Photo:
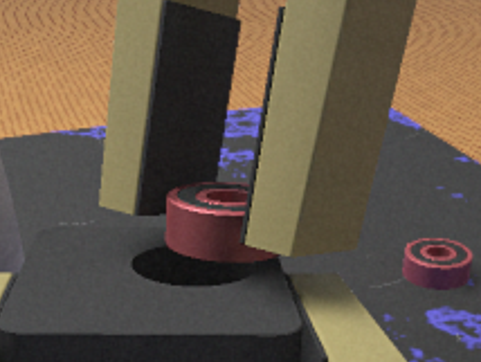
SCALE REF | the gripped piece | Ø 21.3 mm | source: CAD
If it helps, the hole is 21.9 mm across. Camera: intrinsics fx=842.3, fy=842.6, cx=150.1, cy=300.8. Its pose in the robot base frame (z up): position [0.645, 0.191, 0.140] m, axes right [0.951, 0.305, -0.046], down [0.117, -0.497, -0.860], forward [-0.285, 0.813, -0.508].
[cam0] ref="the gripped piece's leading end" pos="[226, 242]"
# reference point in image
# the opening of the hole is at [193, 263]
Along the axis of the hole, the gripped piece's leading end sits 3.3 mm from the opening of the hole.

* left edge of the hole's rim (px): [131, 262]
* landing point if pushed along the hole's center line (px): [225, 259]
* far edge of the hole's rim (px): [195, 243]
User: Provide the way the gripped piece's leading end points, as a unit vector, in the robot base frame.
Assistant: [-0.02, -0.17, -0.99]
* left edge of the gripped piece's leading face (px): [165, 239]
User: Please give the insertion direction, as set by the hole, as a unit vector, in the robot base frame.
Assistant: [0.00, -0.15, -0.99]
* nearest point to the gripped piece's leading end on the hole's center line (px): [194, 246]
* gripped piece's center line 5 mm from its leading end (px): [227, 214]
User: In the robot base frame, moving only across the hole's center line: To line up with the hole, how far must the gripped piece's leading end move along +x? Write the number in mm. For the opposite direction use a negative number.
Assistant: -5
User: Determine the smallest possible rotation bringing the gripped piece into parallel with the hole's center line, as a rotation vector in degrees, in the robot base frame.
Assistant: [1, -1, 0]
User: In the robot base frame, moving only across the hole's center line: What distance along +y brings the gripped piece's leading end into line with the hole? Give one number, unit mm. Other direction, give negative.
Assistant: -4
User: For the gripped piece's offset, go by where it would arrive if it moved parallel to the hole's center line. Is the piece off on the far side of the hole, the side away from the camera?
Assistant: Yes
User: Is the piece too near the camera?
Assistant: No
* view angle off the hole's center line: 70°
